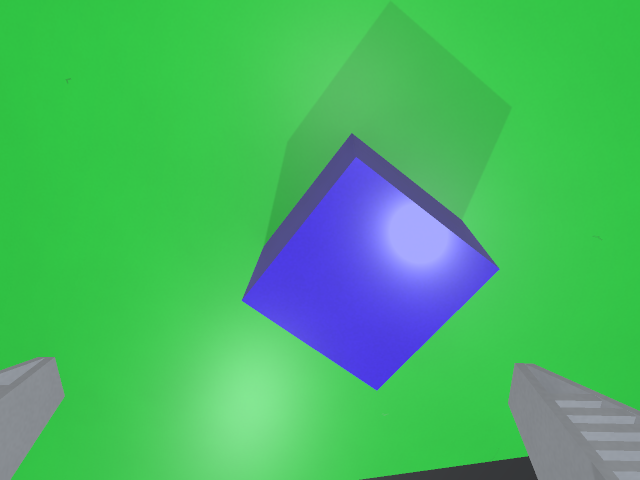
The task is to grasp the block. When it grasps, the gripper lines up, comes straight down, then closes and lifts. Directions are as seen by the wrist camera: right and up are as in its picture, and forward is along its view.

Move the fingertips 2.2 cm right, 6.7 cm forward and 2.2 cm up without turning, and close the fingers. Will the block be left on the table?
No

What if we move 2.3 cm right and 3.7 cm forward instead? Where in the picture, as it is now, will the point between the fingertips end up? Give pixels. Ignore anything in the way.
(383, 336)

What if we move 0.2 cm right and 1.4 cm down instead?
(292, 460)
